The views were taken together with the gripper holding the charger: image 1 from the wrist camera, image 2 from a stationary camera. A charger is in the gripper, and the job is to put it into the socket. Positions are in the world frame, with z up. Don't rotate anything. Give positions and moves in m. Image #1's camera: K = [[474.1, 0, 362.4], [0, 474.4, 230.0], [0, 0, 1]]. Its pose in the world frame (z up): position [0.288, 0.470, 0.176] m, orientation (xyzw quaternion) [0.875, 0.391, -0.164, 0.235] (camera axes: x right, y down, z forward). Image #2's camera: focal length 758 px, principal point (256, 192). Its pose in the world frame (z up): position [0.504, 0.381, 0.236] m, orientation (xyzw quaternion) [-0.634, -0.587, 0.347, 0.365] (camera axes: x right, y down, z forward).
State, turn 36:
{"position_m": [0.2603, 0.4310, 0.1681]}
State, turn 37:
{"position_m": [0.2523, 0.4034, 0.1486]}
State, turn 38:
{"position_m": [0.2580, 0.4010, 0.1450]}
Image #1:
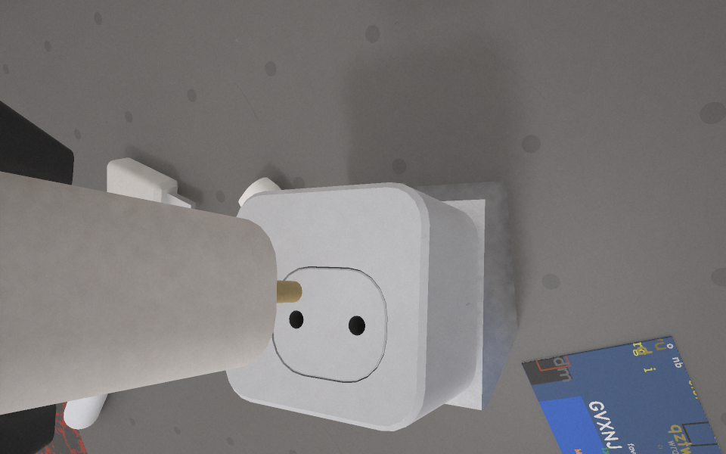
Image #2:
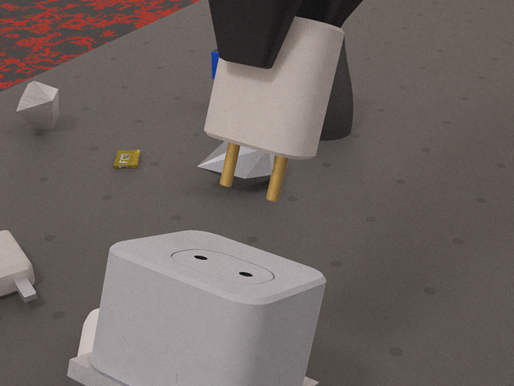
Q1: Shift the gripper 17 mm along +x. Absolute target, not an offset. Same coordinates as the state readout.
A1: [0.2750, 0.4010, 0.1450]
